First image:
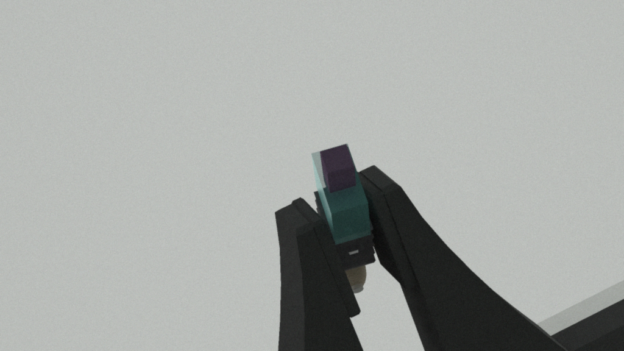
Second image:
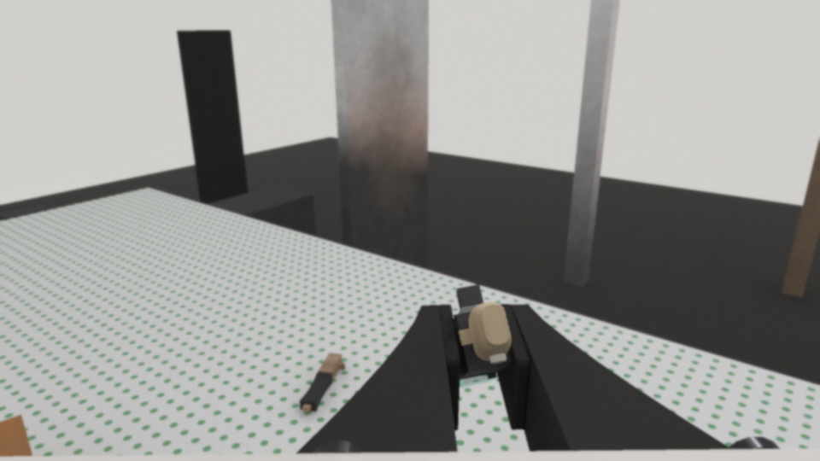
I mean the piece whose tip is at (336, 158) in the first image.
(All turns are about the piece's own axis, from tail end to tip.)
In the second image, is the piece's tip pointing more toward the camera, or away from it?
Away

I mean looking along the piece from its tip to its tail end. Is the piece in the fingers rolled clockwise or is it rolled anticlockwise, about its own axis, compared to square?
Clockwise

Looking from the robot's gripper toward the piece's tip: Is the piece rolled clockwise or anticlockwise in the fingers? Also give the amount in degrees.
Anticlockwise, 10.4°
